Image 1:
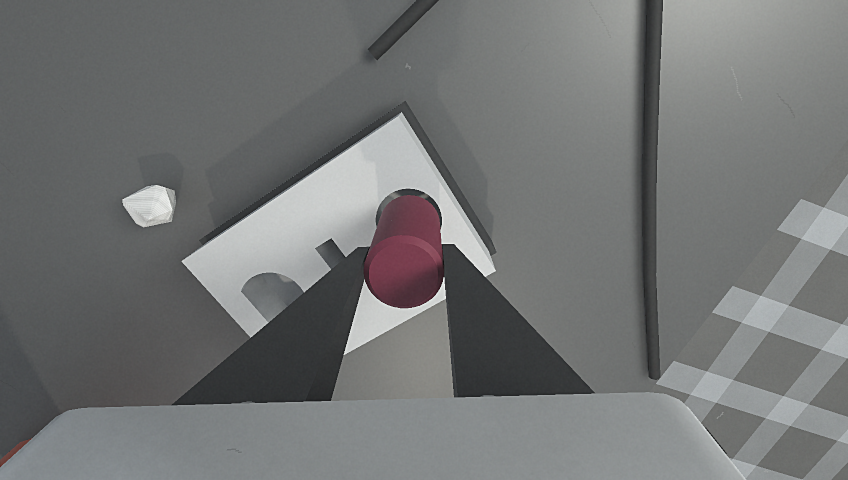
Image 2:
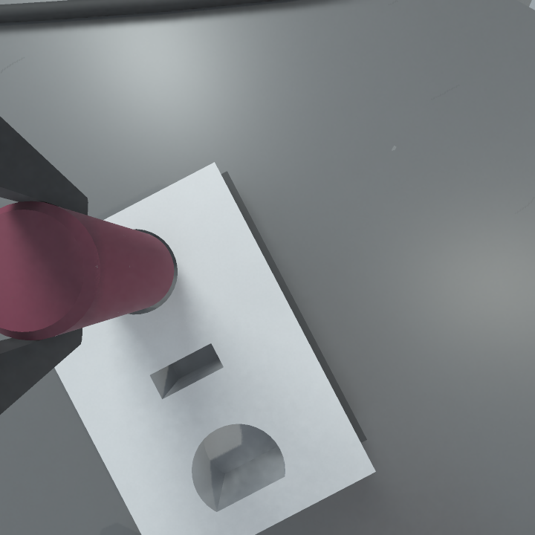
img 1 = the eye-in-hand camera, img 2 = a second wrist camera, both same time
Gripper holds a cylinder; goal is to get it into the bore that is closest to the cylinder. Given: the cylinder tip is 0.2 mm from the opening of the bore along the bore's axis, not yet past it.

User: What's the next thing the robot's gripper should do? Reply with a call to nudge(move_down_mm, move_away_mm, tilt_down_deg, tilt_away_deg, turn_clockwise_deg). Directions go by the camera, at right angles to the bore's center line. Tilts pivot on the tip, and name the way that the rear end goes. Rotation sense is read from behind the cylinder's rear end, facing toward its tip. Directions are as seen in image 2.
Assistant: nudge(0.4, 0.9, 0, 0, 0)
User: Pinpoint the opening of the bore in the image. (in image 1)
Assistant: [408, 221]
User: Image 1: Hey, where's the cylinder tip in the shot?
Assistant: [409, 223]
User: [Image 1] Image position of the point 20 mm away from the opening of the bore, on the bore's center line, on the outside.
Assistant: [406, 236]
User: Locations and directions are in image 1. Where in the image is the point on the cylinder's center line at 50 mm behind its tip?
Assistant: [404, 269]
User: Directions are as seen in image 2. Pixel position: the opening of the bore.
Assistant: [134, 271]
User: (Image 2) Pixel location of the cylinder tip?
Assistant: [137, 270]
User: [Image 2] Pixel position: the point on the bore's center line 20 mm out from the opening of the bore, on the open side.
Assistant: [107, 272]
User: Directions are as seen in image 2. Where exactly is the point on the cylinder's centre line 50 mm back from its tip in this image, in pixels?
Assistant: [41, 270]
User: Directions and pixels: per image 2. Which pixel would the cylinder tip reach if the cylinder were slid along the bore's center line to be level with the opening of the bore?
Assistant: [137, 270]
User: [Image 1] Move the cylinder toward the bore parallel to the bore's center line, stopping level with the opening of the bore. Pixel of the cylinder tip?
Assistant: [409, 222]
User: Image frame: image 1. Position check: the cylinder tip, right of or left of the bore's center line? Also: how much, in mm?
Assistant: right, 1 mm
